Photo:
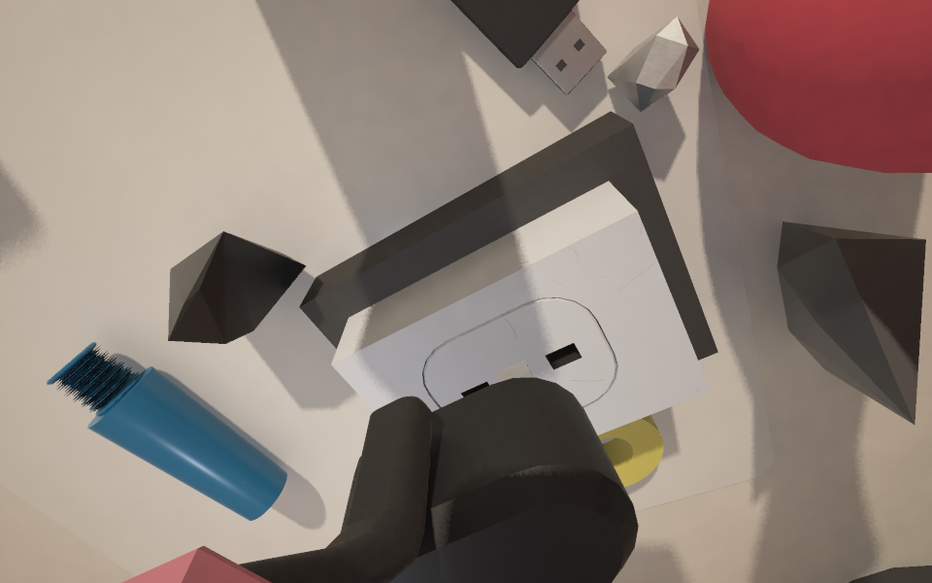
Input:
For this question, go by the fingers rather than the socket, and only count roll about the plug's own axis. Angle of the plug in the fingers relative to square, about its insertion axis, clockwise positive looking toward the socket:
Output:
+9°
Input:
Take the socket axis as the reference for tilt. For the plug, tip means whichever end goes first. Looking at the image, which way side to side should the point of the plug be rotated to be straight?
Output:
Right
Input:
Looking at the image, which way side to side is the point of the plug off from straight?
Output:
Left
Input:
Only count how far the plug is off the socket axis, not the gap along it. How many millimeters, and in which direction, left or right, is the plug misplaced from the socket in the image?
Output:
12.3 mm, left
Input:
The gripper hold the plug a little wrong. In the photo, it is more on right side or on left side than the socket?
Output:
Left side
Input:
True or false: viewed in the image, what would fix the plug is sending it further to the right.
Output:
True
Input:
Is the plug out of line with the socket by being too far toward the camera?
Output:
Yes
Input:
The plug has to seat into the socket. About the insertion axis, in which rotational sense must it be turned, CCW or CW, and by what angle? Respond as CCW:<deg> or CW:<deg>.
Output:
CCW:4
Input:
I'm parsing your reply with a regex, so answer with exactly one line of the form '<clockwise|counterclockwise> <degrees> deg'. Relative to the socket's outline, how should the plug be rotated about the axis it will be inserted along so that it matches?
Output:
counterclockwise 4 deg
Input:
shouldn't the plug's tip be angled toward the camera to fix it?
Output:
yes
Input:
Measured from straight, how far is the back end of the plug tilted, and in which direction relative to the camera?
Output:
9°, toward the camera
